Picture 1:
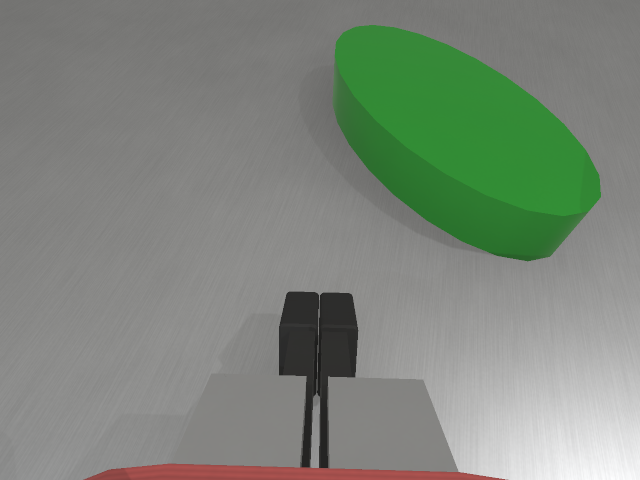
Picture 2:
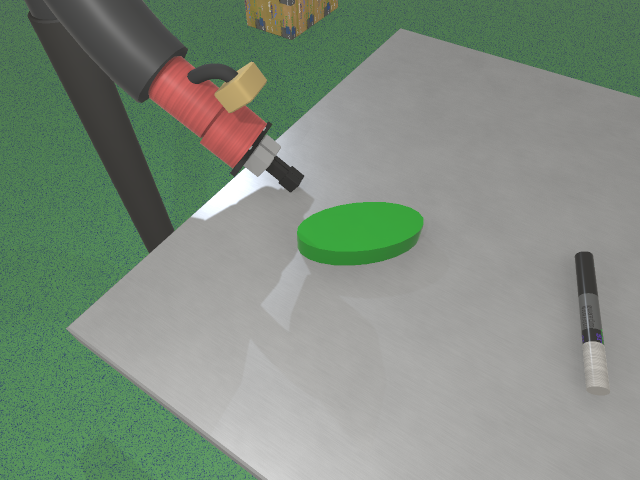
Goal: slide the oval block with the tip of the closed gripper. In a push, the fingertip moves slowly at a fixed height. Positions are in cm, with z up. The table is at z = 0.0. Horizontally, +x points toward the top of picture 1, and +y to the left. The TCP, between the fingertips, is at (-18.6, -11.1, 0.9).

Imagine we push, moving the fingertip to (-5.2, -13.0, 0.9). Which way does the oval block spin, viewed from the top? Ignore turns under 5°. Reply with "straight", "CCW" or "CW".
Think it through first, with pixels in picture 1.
The push goes from (318, 323) to (358, 67).
In picture 1, it goes mostly up.
The center of mass is at (437, 123). Projected to the push's height, it's at (435, 128).
The push's line passes left of the center of mass.
Pushing up, left of the center of mass, turns it clockwise.
Answer: CW
